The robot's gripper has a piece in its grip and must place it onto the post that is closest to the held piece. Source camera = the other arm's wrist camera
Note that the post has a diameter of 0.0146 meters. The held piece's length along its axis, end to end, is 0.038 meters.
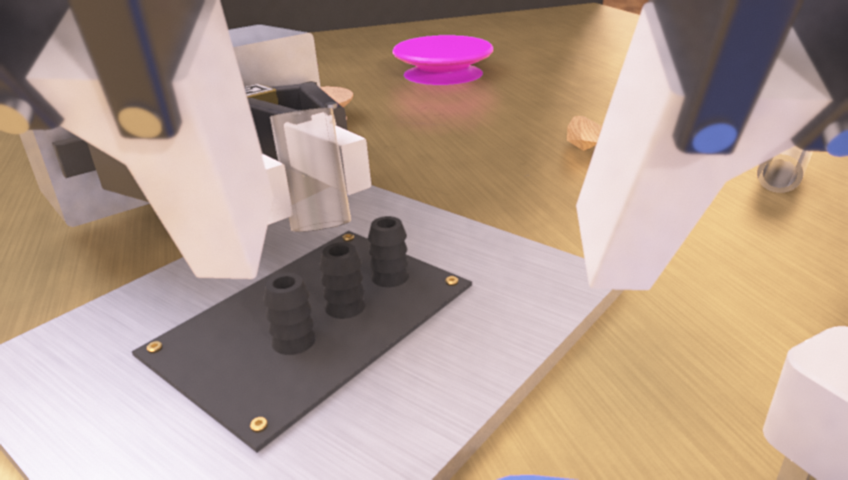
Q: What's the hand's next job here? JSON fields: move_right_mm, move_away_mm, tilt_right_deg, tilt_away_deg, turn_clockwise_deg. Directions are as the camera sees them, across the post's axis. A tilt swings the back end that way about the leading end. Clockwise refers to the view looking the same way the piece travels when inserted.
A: {"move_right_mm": 4.8, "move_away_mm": -3.0, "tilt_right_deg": 3, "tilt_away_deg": -22, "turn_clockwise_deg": 0}
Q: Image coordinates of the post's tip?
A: (339, 250)
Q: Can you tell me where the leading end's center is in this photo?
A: (321, 226)
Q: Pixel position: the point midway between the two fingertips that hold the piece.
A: (317, 180)
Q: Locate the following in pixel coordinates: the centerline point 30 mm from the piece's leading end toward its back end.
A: (305, 136)
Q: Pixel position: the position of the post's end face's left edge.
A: (322, 252)
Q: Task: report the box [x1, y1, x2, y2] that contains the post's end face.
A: [322, 242, 355, 259]
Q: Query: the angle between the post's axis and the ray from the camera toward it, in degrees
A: 59 deg
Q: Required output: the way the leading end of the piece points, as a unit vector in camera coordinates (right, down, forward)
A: [0.15, 0.98, 0.15]
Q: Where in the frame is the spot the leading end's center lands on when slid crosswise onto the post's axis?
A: (336, 228)
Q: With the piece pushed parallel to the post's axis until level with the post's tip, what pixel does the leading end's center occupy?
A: (324, 248)
